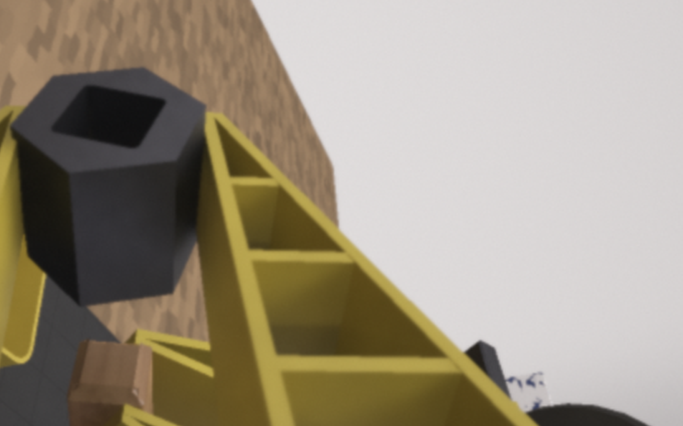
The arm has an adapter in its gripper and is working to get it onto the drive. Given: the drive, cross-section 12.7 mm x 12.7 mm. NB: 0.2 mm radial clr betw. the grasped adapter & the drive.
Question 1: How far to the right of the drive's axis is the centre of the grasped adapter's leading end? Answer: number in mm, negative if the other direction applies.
1.7

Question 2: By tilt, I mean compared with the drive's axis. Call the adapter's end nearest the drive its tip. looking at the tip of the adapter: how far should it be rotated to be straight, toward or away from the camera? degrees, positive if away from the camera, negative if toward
-2°

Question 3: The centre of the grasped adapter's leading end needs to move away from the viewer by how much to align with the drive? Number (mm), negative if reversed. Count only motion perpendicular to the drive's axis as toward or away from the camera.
-9.0

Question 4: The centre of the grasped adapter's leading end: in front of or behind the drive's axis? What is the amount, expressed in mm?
behind, 9.0 mm

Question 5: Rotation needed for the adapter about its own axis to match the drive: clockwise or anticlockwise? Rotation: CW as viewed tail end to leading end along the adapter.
anticlockwise

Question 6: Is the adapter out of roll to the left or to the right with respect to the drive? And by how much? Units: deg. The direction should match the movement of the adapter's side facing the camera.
left, 13°
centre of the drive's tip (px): x=110, y=363
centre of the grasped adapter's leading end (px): x=115, y=246
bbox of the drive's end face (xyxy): [73, 337, 145, 392]
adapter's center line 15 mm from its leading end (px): x=112, y=174
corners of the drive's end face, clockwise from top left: x=84, y=337, x=145, y=342, x=138, y=392, x=73, y=387
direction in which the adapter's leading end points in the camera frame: [-0.01, 0.79, 0.61]
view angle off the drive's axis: 40°
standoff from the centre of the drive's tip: 17.6 mm
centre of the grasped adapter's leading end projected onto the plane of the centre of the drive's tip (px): x=118, y=322
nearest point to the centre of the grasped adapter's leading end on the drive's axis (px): x=106, y=286
